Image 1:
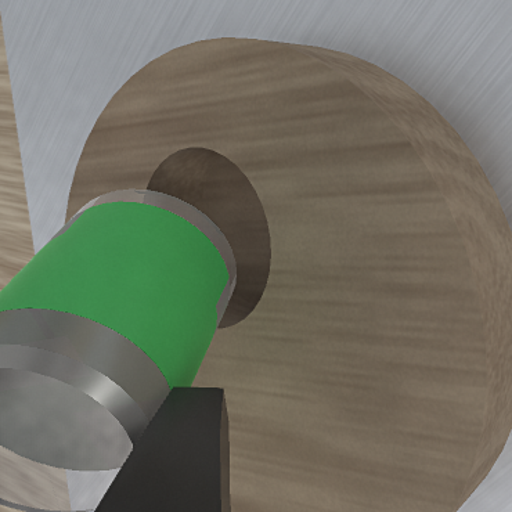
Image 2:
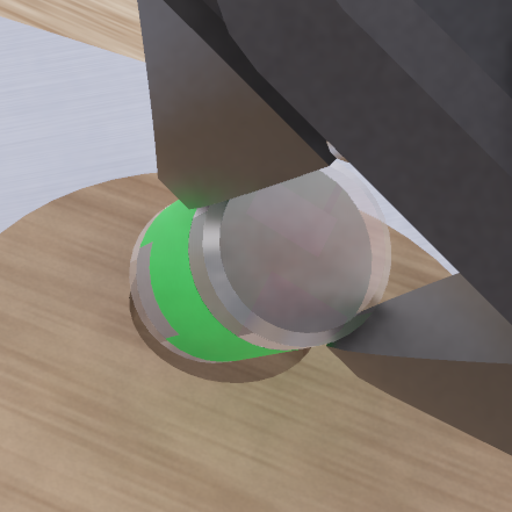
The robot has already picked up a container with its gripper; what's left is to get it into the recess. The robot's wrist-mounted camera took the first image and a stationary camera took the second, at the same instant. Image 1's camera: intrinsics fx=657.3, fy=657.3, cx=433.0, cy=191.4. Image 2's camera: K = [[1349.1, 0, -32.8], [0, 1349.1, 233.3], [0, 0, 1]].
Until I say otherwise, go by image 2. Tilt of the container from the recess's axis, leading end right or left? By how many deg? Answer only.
18 degrees left
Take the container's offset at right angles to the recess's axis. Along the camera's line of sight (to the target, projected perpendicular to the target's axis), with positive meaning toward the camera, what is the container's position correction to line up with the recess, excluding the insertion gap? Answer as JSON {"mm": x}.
{"mm": -1.2}
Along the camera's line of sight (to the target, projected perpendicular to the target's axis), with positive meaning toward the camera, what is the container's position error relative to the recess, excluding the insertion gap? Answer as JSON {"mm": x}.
{"mm": 1.2}
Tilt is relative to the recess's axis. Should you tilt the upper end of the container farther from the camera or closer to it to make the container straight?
farther
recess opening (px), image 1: (201, 238)
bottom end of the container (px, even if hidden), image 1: (156, 257)
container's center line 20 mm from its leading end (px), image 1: (110, 325)
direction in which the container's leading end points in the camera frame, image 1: [0.00, -0.47, 0.88]
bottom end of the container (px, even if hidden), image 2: (206, 280)
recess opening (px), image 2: (223, 306)
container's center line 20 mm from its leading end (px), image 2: (245, 266)
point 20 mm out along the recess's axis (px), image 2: (238, 236)
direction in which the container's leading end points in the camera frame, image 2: [-0.17, 0.16, 0.97]
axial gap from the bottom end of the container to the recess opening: 8.0 mm
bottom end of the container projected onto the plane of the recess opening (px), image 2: (201, 307)
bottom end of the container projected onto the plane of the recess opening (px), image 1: (190, 249)
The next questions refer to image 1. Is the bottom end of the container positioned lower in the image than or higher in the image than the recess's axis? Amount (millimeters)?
1.5 mm lower
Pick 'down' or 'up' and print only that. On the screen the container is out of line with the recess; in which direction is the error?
down
